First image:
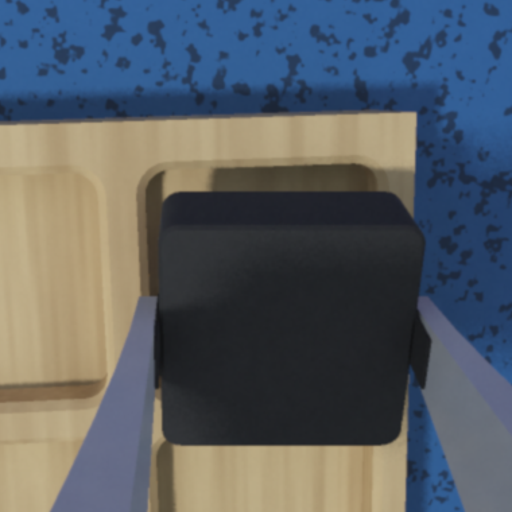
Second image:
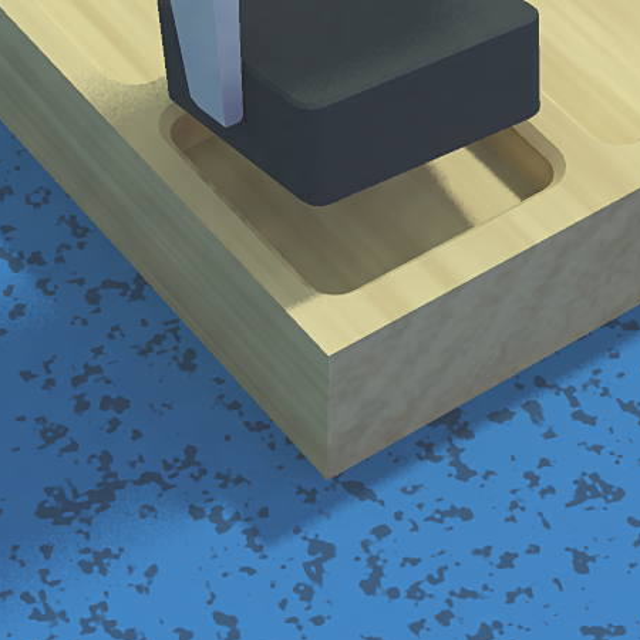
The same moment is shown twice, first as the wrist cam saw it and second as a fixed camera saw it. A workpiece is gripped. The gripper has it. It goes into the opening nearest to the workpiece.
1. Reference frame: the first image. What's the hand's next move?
Swing the workpiece's tail end 3 deg right and 13 deg up in the image, pivoting on its leading end. Shift the workpiece 1.4 mm left. Then guide it straight in.
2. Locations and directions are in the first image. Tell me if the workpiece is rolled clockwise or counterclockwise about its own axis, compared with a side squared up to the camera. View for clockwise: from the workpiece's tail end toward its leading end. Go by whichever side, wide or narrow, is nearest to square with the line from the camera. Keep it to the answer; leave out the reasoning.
Clockwise
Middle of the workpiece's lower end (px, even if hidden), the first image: (277, 298)
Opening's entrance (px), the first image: (264, 283)
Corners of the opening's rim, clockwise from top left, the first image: (144, 171), (381, 163), (376, 387), (153, 398)
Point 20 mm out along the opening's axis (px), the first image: (278, 304)
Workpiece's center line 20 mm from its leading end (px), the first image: (286, 344)
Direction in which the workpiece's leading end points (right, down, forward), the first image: [0.00, -0.42, 0.91]
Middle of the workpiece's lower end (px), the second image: (352, 104)
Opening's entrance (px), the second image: (361, 144)
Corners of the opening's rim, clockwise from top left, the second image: (157, 118), (391, 6), (567, 169), (327, 296)
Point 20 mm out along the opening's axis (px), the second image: (363, 62)
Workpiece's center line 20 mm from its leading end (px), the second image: (345, 4)
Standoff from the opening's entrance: 9.8 mm
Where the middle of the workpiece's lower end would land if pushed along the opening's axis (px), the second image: (351, 143)
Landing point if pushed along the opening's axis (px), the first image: (270, 288)
